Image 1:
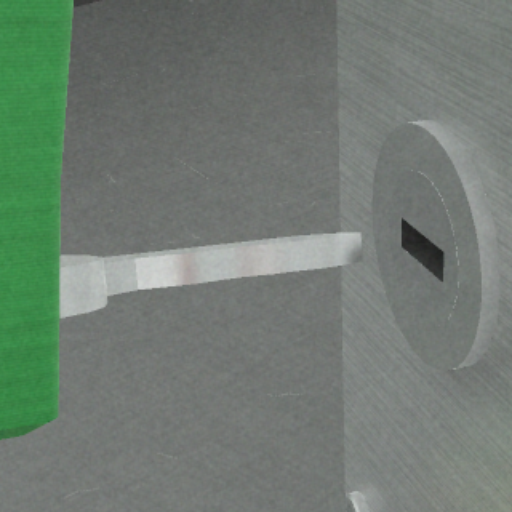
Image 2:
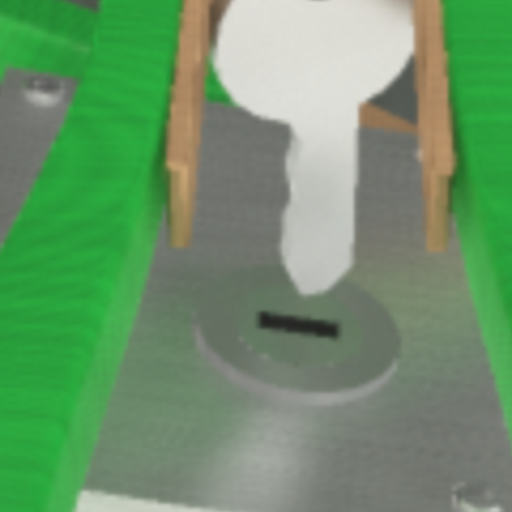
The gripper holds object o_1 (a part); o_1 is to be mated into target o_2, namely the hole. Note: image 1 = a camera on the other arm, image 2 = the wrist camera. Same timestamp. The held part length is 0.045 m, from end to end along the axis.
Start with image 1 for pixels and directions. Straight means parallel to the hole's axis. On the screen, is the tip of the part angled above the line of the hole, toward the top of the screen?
No
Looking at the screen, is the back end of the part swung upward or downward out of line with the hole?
upward
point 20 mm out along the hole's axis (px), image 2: [334, 175]
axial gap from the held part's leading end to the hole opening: 6.7 mm
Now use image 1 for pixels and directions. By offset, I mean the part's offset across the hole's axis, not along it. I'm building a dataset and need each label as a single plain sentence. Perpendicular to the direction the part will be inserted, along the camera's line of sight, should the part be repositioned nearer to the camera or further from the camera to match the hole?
It should be repositioned further from the camera.
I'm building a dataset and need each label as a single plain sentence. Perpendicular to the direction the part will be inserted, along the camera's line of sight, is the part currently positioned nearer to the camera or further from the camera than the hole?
It is positioned nearer to the camera.
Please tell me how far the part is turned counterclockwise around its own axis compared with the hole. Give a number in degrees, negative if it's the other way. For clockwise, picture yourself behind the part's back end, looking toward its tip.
+19
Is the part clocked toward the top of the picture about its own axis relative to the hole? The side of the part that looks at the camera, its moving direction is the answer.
yes
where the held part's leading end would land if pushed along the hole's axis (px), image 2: [298, 334]
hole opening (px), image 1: [422, 249]
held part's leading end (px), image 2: [310, 285]
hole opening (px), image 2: [298, 325]
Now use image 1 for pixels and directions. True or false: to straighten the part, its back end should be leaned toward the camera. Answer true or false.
false
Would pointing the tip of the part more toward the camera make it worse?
No
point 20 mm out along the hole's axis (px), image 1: [211, 290]
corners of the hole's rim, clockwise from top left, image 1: [401, 217], [444, 252], [443, 282], [401, 246]
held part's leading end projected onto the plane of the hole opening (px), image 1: [422, 233]
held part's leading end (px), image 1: [353, 246]
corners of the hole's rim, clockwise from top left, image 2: [258, 311], [338, 323], [338, 339], [258, 327]
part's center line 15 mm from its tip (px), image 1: [202, 264]
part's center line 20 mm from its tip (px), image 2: [312, 143]
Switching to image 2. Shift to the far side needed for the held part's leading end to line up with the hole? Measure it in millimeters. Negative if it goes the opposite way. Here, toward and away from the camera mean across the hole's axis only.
+1.5
